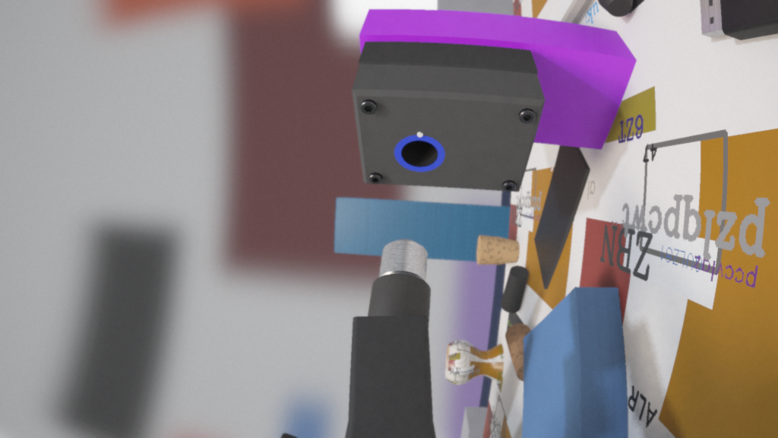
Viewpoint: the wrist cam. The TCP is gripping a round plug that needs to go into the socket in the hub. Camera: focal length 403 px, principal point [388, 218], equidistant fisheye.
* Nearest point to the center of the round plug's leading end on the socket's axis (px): [411, 251]
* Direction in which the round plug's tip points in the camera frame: [0.11, -0.76, 0.64]

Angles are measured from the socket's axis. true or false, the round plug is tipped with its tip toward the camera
false
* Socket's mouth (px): [419, 154]
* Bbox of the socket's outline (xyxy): [401, 140, 438, 167]
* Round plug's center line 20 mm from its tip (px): [399, 308]
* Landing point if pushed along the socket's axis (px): [414, 151]
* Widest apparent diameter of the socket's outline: 37 px
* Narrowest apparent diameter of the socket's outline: 27 px
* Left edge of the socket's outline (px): [401, 152]
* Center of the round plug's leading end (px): [405, 248]
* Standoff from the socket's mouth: 41.4 mm
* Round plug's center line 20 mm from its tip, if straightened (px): [399, 310]
